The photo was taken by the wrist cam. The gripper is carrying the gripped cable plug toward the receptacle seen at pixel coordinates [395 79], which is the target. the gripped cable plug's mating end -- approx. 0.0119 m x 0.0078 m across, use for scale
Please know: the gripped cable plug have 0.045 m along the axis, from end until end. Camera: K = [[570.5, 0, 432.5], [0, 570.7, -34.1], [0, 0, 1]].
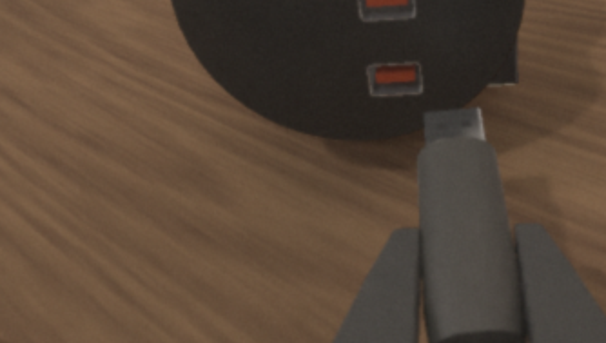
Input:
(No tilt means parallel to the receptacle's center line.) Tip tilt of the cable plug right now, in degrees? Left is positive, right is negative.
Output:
+4°
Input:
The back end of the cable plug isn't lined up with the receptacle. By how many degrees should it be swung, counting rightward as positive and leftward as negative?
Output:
-4°
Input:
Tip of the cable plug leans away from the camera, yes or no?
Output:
No
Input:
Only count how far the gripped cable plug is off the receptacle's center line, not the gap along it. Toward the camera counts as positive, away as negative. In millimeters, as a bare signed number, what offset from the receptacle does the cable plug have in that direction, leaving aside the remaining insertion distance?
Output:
2.0
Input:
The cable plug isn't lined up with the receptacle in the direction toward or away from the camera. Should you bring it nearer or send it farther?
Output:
Farther
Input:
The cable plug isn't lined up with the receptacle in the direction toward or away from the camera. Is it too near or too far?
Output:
Too near
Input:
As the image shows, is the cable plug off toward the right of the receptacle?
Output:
Yes
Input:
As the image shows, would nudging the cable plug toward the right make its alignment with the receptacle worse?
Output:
Yes
